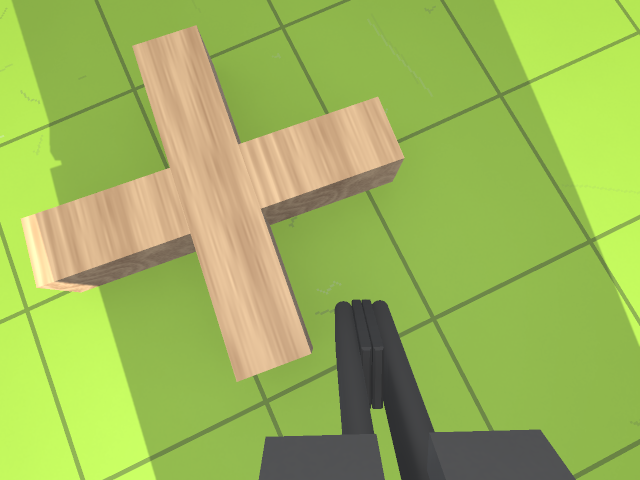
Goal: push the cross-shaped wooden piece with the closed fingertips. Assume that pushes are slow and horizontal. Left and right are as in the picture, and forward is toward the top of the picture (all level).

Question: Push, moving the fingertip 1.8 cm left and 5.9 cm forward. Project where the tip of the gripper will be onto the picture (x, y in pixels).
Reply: (296, 117)

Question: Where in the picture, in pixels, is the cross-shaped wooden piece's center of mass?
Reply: (223, 198)

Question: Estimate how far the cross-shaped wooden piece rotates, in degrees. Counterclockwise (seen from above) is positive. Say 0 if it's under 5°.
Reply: 31

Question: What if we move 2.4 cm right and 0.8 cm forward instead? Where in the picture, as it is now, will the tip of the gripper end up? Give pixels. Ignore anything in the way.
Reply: (448, 292)

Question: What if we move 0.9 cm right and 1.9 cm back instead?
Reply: (396, 399)
